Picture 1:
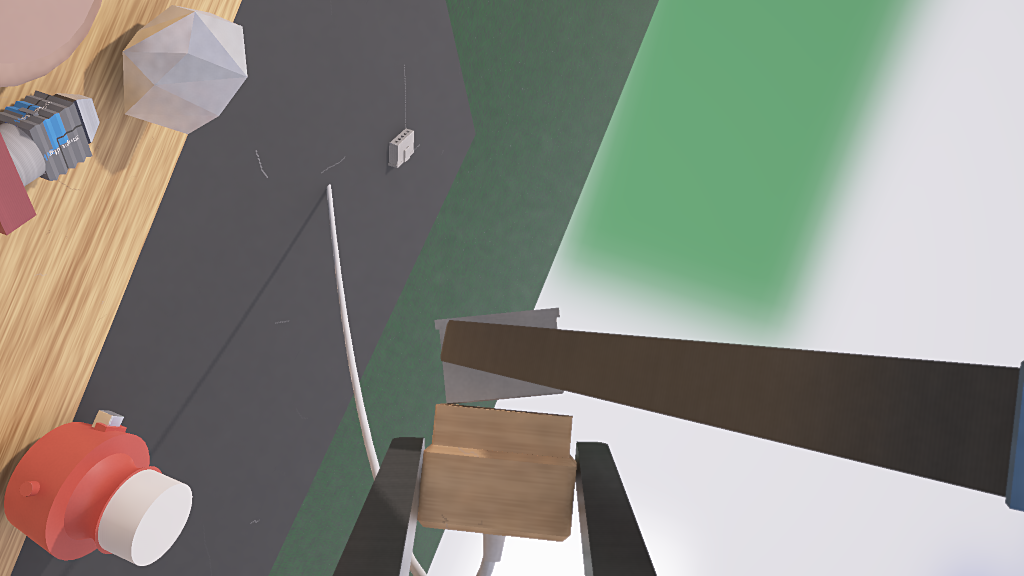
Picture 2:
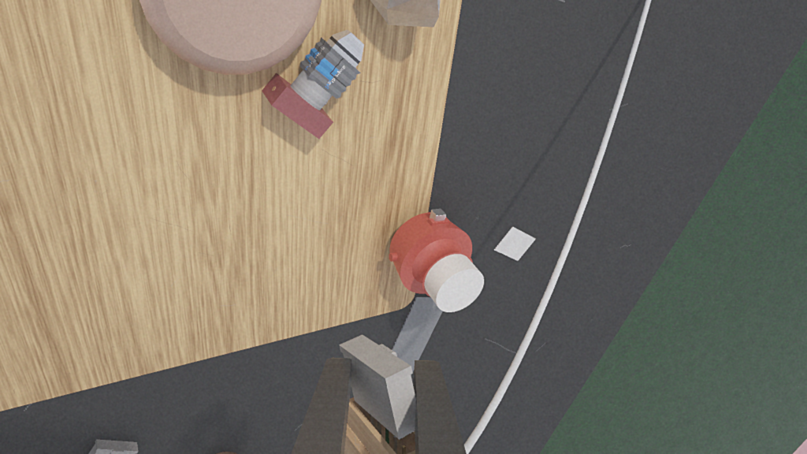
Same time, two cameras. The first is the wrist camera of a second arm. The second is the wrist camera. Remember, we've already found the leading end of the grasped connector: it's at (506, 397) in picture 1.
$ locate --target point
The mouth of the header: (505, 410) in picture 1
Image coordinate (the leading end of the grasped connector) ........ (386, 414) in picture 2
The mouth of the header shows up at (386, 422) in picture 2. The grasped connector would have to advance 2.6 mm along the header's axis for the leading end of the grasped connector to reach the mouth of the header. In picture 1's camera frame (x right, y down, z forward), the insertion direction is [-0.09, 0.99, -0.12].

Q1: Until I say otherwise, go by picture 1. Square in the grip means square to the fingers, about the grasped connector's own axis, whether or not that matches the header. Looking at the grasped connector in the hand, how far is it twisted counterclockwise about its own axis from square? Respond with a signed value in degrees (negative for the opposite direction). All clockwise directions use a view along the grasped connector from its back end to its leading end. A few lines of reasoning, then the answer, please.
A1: Across its leading end, its midline runs from (449, 402) to (564, 391)
Square in the fingers, that would run from (461, 398) to (555, 396)
So it's rolled about 31° counterclockwise
So: +31
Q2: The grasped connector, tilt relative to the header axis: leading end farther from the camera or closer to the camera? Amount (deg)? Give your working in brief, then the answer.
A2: If it were straight, the grasped connector would be seen about 89° from end-on
It's seen about 84° from end-on
Its back end leans 89 - 84 = 5° closer to the camera, so its leading end points farther from the camera
So: Farther, 5°
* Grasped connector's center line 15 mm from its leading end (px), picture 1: (499, 325)
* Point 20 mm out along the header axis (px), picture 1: (514, 314)
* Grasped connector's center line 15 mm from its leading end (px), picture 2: (374, 363)
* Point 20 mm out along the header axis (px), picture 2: (385, 357)
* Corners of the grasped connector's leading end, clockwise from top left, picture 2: (354, 401), (375, 391), (422, 427), (399, 440)
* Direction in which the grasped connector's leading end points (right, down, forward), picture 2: [0.19, 0.94, 0.27]
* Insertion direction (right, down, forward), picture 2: [0.01, 0.93, 0.37]
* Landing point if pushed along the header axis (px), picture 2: (386, 422)
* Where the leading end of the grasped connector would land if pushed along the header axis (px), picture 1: (505, 410)
